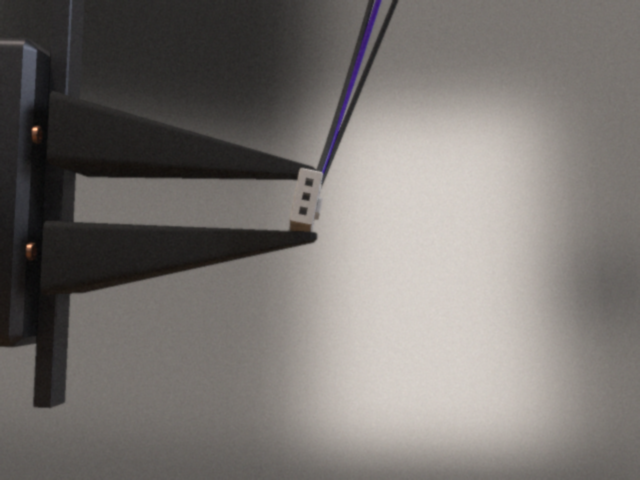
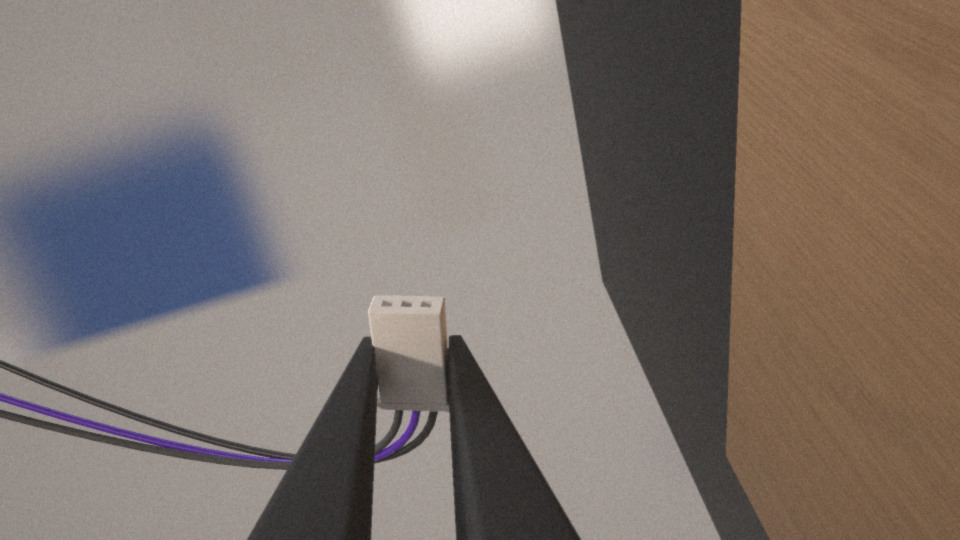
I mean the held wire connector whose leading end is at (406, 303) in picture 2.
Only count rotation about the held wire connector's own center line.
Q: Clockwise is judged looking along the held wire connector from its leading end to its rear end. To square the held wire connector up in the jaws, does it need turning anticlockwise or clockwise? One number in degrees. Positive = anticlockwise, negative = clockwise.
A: 9.5
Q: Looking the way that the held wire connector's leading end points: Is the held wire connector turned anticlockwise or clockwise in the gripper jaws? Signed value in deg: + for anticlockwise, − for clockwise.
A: 9.5
